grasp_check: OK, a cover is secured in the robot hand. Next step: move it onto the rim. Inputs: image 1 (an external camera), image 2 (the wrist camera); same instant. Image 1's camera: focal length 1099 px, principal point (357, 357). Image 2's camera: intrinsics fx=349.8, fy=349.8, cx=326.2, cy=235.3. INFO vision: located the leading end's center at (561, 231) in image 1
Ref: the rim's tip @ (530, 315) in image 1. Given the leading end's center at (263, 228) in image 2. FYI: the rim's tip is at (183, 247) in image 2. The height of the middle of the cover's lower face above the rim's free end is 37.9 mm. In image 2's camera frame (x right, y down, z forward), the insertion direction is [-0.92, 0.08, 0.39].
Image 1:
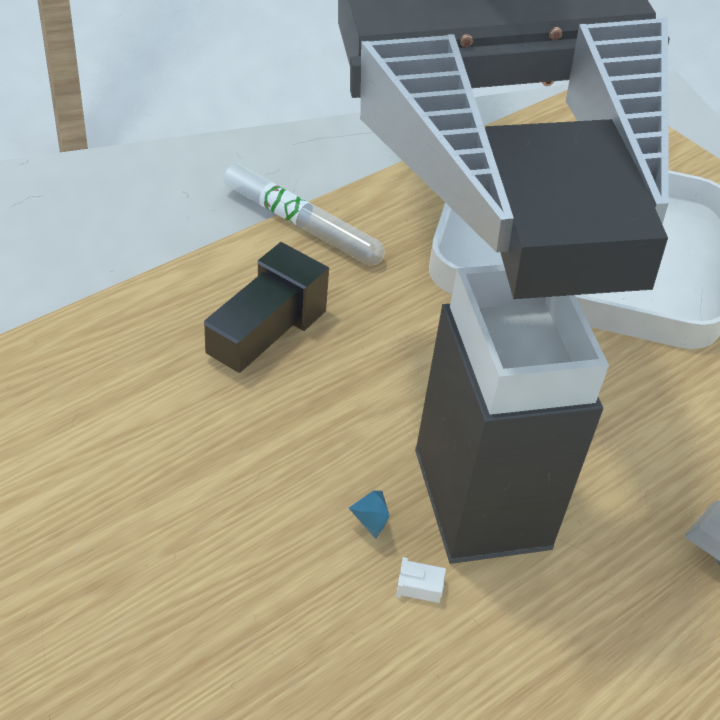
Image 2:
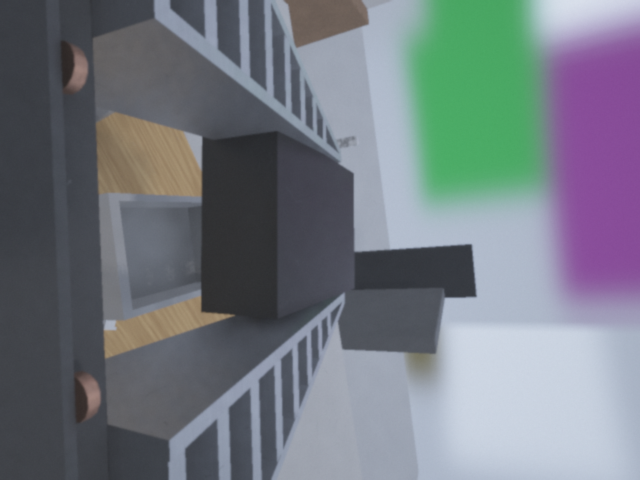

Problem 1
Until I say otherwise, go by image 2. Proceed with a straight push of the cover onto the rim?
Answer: Not yet. Tilt the cover's tail end 4° toward the top of the picture, pivoting on its leading end. Turn it 5° anticlockwise, as seen from its tail end. Move the cover 4.1 mm toward the bottom of the picture and 1.4 mm further from the camera. Then push it straight on.

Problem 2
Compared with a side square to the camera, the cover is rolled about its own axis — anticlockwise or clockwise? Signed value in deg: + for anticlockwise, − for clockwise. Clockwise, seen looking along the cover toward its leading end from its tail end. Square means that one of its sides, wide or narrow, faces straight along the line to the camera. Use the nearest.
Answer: -3

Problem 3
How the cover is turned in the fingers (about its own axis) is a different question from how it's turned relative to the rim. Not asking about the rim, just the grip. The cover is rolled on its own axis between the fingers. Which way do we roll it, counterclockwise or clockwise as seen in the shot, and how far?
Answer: Counterclockwise, 3°

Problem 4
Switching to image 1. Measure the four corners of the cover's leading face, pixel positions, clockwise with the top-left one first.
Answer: (479, 178), (604, 171), (652, 290), (513, 300)

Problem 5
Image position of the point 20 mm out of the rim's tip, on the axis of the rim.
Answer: (541, 274)

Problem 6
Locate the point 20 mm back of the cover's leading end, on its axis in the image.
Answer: (570, 185)

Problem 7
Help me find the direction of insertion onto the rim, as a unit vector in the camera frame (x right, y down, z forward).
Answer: [-0.08, 0.69, 0.72]

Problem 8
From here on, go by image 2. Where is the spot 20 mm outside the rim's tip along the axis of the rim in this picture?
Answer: (225, 244)

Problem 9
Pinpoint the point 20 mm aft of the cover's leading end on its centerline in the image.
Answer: (317, 227)

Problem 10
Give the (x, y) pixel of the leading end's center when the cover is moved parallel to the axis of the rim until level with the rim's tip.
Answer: (179, 237)

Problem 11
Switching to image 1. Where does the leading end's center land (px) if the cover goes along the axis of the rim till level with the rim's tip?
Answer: (539, 311)
